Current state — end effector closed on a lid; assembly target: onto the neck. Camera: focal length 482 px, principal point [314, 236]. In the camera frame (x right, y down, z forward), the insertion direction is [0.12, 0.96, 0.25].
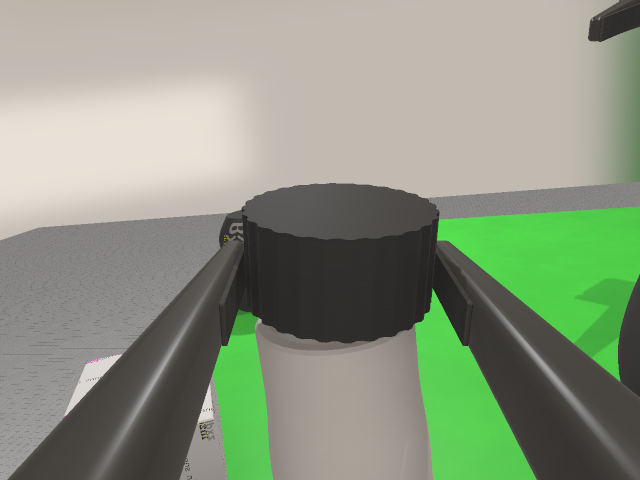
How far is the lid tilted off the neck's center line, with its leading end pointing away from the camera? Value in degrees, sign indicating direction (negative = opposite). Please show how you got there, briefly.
Leading end at [337, 293]
20 mm back along its center line: [339, 230]
If it were straight, that would be at [330, 229]
The difference has a component of 1.6 px closer to the camera
At about 0.83 px/mm, that's 1.6 / 0.83 = 1.9 mm
Its upper end leans asin(1.9 / 20) = 5° that way, so its leading end points farther from the camera
Answer: 5

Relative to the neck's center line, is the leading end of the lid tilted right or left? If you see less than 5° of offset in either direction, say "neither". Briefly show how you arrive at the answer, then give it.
Leading end at [337, 293]
20 mm back along its center line: [339, 230]
If it were straight, that would be at [330, 229]
The difference has a component of 8.3 px right
At about 3.47 px/mm, that's 8.3 / 3.47 = 2.4 mm
Its upper end leans asin(2.4 / 20) = 7° that way, so its leading end points left
Answer: Left

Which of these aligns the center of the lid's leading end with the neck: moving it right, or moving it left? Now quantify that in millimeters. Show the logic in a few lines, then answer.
Leading end at [337, 293], neck at [333, 313]
Gap along the axis ≈ 6.2 mm
Pushed straight on, it lands at [340, 312]
Its miss has a component of 7.0 px right
Scale that way ≈ 3.29 px/mm
Offset = 7.0 / 3.29 = 2.1 mm
Answer: Left, 2.1 mm
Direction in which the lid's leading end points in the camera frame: [0.00, 0.94, 0.34]
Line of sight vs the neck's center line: 66°
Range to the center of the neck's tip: 14.9 cm
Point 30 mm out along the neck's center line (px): [321, 217]
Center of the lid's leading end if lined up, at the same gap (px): [330, 294]
